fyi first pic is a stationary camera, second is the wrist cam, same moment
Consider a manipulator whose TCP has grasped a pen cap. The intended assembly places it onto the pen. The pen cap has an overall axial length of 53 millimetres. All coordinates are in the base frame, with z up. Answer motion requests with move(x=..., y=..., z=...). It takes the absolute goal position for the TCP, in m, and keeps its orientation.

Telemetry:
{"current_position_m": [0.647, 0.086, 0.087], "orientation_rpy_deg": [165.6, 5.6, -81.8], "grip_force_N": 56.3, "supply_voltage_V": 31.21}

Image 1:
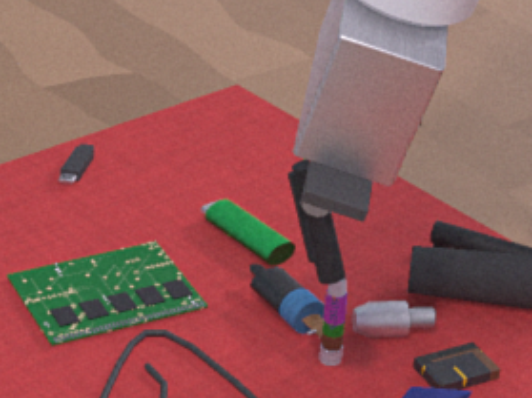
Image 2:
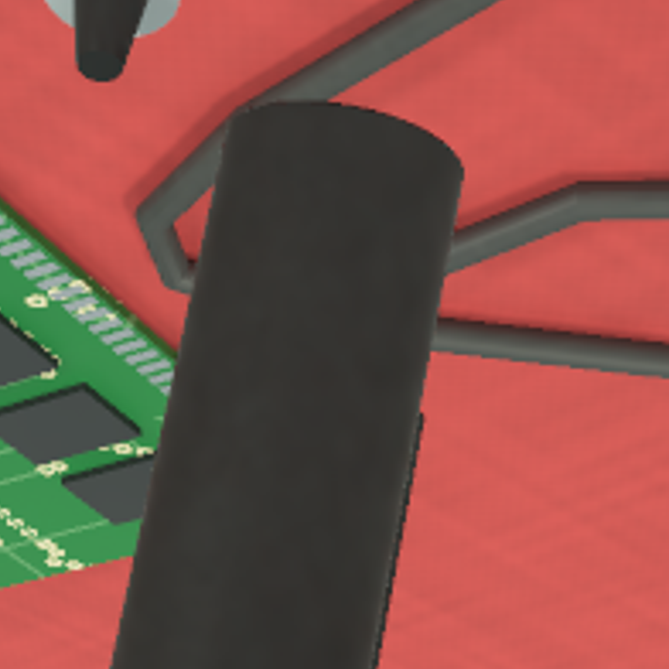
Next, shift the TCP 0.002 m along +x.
move(x=0.649, y=0.086, z=0.087)

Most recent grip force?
56.3 N
